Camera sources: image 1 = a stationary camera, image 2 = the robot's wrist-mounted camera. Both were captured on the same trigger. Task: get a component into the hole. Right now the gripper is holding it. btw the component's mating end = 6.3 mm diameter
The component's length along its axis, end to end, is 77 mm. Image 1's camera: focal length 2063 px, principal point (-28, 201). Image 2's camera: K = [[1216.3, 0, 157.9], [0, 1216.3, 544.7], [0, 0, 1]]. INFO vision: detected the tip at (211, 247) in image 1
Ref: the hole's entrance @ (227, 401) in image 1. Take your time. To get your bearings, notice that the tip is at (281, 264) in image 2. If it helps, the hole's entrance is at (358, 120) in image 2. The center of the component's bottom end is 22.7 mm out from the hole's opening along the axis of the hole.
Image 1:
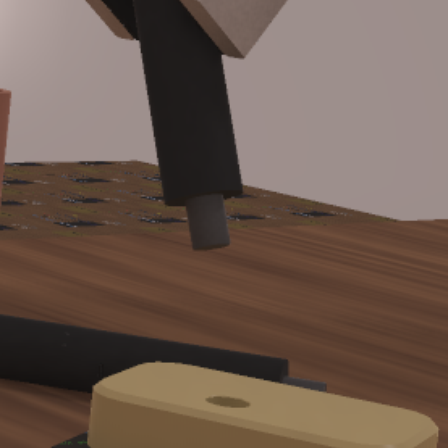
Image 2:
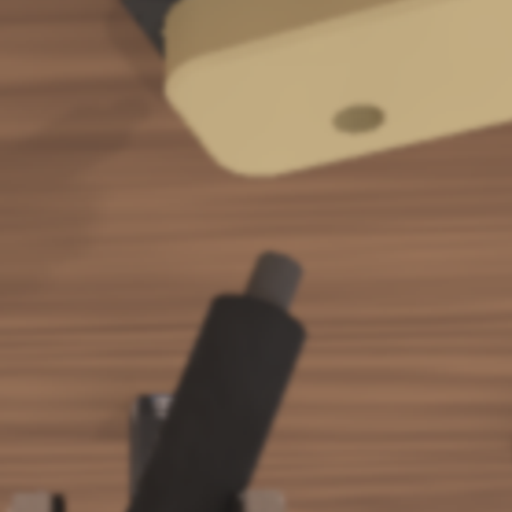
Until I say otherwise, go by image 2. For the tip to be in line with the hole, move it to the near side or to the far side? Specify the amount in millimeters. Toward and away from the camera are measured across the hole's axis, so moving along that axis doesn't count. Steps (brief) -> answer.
Image 2: tip at (281, 264), hole at (358, 120)
Image 1: tip at (211, 247), hole at (227, 401)
Let g be the gap along the axis, d the offset away from image 2's camera, and s the offset to the right in image 2
s ≈ -10.9 mm
In image 2 it looks 16.3 mm out along the axis: 0.86 g + 0.52 d + 0.02 s = 16.3
In image 1 it looks 24.7 mm out along the axis: 0.97 g - 0.19 d - 0.13 s = 24.7
Solving: g = 22.8 mm, d = -6.0 mm
=> far side, 6.0 mm

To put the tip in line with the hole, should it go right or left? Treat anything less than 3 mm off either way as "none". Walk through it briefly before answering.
Tip at (281, 264), hole at (358, 120)
Gap along the axis ≈ 22.7 mm
Pushed straight in, it lands at (275, 103)
Its miss has a component of 82.7 px left
Scale that way ≈ 7.6 px/mm
Offset = 82.7 / 7.6 = 10.9 mm
=> right

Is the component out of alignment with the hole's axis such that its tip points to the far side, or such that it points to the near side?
far side
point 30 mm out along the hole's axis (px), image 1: (249, 217)
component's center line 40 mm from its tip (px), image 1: (174, 12)
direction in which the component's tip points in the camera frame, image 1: [0.14, 0.98, -0.16]
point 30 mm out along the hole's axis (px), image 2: (369, 329)
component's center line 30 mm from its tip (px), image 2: (197, 475)
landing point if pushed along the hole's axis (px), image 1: (196, 382)

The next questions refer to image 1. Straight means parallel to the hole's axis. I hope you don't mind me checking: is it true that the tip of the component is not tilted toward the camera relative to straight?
No

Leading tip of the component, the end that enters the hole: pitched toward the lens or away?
Toward the lens
